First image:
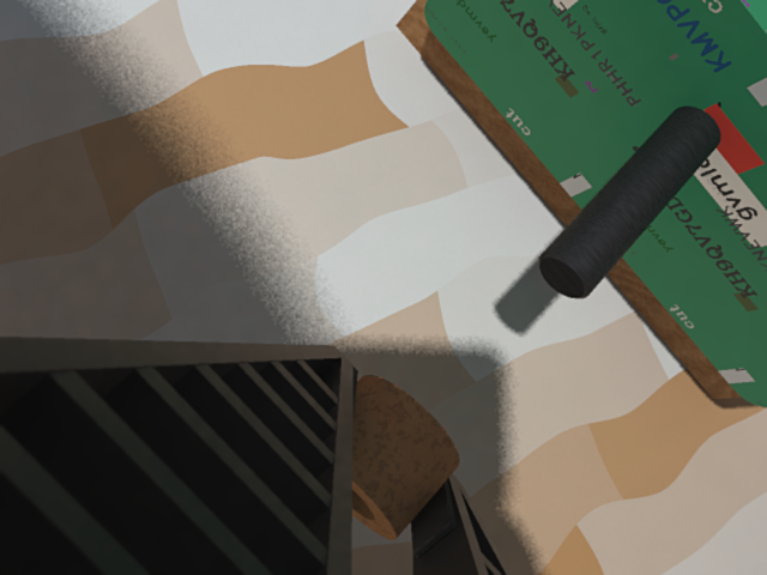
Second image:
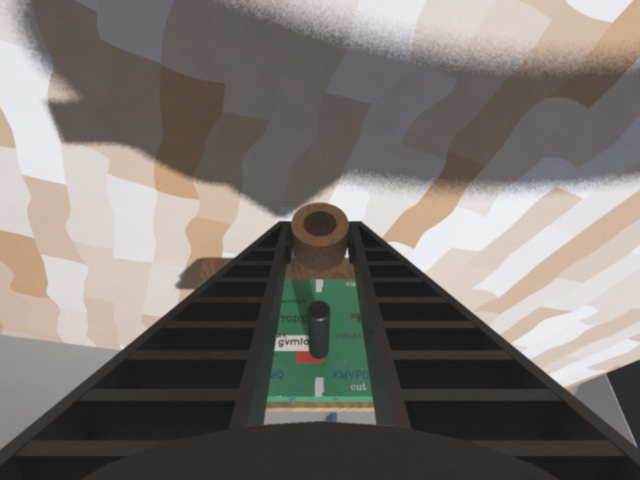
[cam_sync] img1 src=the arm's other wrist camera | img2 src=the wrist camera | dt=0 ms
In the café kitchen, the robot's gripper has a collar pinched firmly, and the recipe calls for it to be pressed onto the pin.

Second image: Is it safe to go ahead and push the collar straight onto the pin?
No. Shift the collar 7 mm to the near side. Then push it straight on.
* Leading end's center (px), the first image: (409, 420)
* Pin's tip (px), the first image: (561, 278)
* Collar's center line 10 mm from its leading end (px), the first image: (362, 472)
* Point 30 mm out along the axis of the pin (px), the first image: (432, 423)
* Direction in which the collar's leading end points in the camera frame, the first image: [0.66, -0.65, 0.38]
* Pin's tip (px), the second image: (318, 309)
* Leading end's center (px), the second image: (320, 249)
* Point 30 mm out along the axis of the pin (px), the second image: (318, 266)
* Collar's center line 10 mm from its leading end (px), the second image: (320, 230)
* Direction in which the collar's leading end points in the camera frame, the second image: [0.00, 0.62, 0.79]
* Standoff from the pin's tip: 30 mm
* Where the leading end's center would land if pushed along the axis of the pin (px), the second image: (320, 293)
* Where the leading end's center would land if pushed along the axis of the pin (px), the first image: (533, 284)
